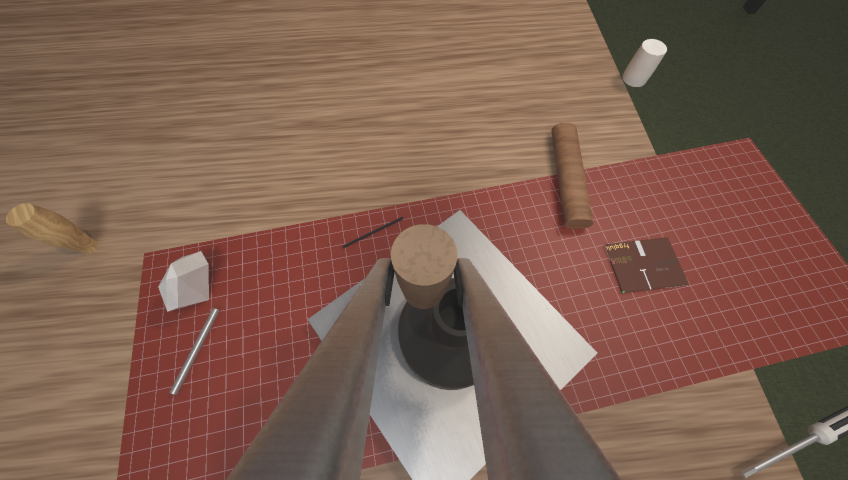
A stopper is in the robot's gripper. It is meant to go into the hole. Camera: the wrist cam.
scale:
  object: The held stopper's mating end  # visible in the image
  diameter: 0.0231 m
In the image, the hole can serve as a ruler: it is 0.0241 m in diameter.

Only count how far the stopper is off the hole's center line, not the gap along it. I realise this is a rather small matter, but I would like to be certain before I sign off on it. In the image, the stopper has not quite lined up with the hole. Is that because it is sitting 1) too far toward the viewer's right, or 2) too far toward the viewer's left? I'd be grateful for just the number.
2

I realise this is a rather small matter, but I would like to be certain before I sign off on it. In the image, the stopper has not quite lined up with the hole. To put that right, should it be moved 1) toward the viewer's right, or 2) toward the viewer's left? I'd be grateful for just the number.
1

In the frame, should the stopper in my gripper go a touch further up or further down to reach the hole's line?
down

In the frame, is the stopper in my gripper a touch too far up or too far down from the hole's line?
up
